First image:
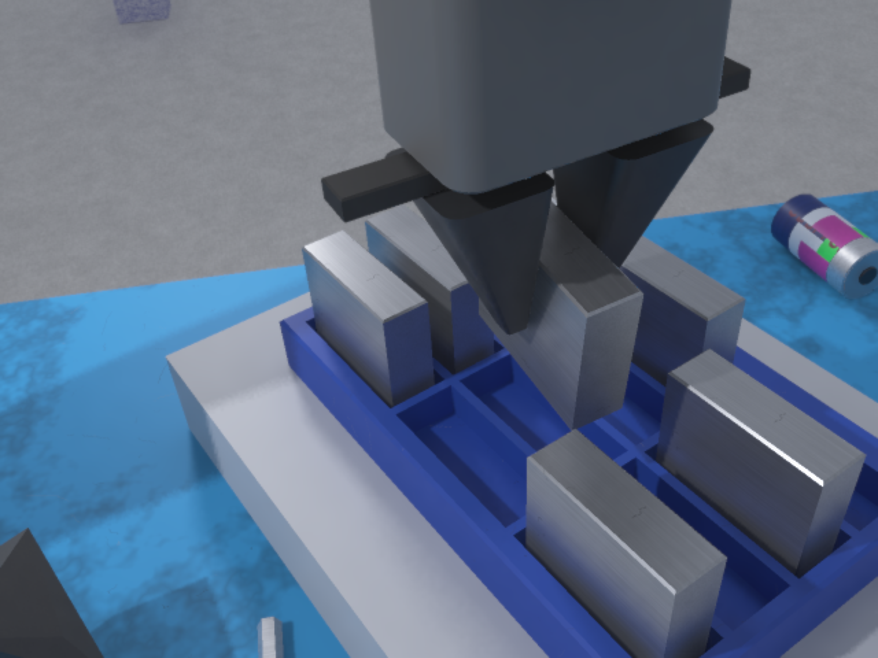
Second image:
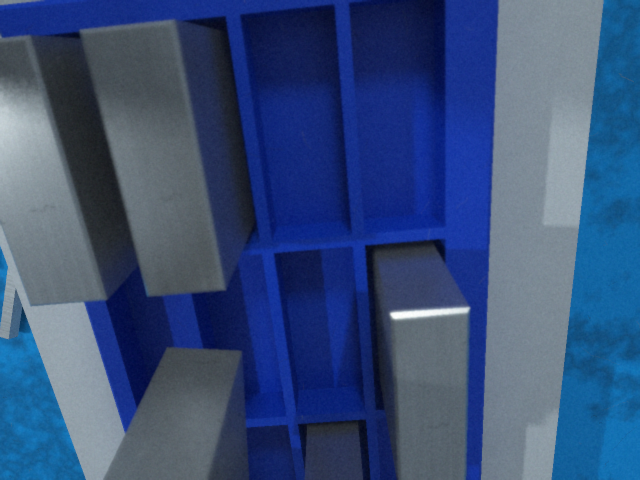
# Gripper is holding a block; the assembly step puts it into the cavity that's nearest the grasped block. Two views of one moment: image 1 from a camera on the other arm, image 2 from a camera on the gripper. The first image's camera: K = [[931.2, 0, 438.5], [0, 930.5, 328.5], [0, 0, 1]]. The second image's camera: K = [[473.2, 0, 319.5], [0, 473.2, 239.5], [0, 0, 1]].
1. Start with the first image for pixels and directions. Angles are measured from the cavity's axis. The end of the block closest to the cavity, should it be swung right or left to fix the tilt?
It should be swung right.

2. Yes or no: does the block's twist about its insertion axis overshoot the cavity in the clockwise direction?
Yes

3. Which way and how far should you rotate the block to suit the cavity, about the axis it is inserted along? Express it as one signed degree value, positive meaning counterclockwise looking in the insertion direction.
+7°

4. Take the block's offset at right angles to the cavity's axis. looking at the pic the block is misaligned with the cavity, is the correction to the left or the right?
to the left

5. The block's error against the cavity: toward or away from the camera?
Toward

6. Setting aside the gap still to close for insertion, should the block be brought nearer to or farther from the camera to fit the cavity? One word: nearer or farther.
farther

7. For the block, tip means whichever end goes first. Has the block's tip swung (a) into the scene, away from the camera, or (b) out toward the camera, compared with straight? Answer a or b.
a

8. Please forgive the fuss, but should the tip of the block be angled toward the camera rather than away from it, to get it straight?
Yes
